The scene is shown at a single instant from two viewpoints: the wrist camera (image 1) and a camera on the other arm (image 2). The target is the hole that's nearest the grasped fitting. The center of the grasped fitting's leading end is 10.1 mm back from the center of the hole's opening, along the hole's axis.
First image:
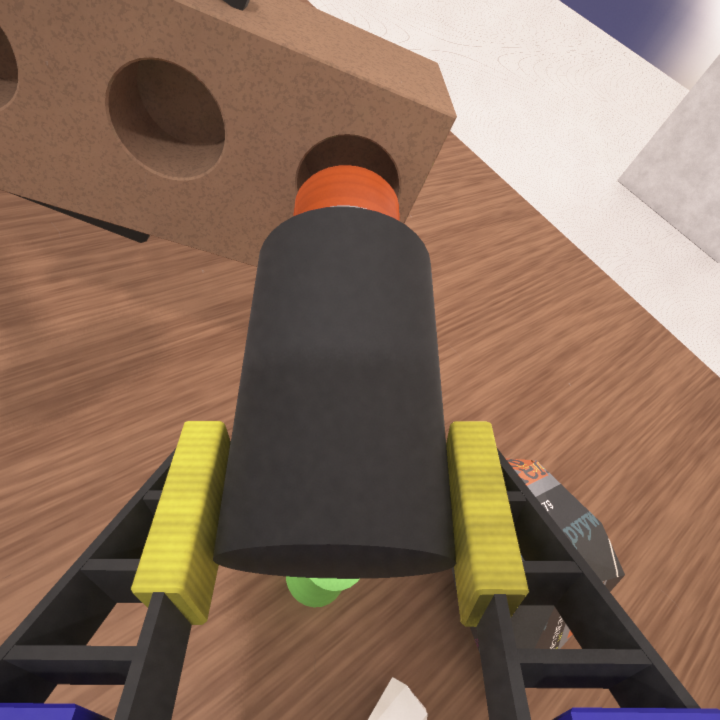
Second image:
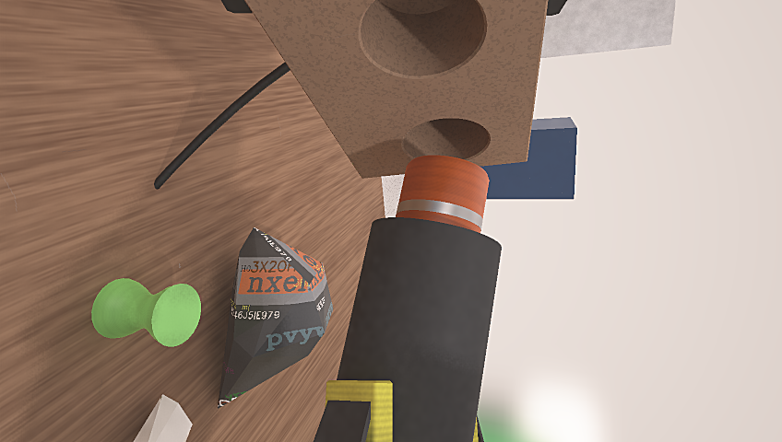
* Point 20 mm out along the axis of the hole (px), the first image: (346, 229)
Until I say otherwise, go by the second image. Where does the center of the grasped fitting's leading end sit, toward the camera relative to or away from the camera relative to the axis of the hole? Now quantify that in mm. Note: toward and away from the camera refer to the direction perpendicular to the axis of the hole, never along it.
0 mm
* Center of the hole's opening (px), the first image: (348, 189)
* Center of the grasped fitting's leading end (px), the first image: (347, 207)
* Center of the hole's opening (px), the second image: (445, 143)
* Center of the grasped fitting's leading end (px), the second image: (447, 171)
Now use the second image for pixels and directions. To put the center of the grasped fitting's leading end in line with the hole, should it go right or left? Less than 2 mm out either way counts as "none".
none
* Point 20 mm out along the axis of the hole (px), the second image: (448, 201)
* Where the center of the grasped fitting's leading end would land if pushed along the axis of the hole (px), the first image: (348, 187)
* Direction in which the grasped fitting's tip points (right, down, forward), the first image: [0.01, -0.86, 0.50]
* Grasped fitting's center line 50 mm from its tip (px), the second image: (416, 335)
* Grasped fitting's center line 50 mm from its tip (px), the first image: (341, 386)
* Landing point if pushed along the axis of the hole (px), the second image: (446, 143)
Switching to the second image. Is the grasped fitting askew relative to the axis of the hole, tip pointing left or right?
Right
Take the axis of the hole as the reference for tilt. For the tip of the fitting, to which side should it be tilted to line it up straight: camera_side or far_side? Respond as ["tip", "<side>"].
["tip", "far_side"]
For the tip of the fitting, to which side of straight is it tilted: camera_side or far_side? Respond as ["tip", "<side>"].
["tip", "camera_side"]
